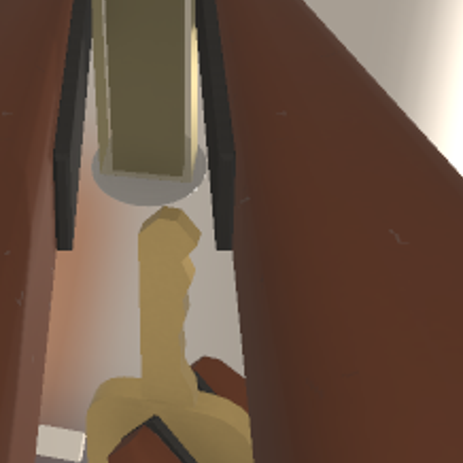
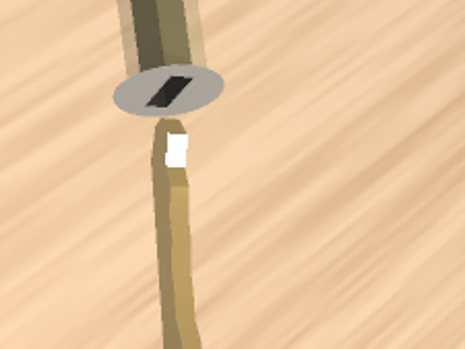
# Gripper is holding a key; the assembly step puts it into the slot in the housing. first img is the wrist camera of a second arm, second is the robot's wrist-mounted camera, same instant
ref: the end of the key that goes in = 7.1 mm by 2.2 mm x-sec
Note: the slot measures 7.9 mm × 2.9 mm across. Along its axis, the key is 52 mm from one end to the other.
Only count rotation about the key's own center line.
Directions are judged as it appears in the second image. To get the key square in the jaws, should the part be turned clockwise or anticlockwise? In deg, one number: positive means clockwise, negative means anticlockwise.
-19

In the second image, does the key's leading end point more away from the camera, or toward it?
away

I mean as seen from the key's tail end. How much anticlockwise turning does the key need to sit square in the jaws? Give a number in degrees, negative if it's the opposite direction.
19

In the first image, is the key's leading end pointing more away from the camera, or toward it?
toward
